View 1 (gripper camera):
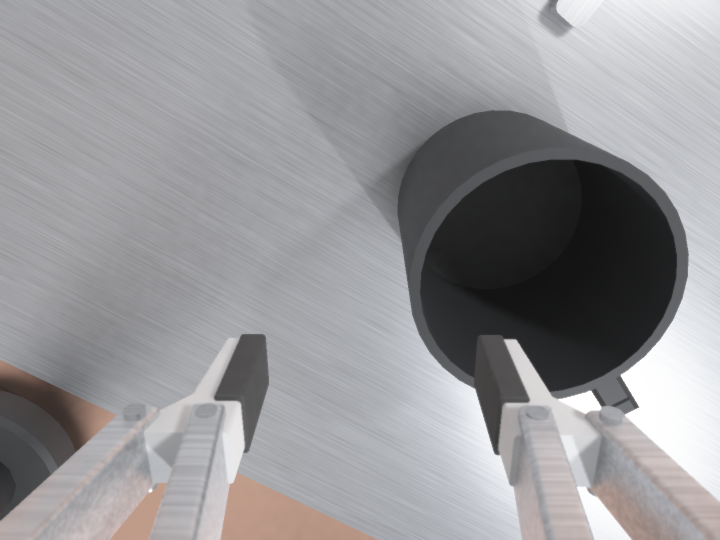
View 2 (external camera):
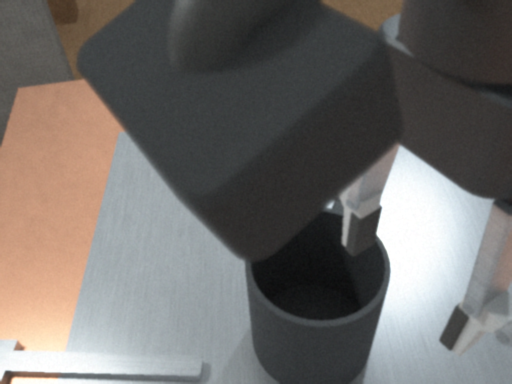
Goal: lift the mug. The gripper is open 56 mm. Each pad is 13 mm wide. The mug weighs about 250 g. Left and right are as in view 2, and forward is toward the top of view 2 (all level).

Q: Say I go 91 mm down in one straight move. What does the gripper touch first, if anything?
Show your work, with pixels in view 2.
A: Path of the gripper's tip: (404, 287) to (378, 367)
Height above the table: 127 mm to 36 mm
Nothing is in the way.
Answer: Nothing
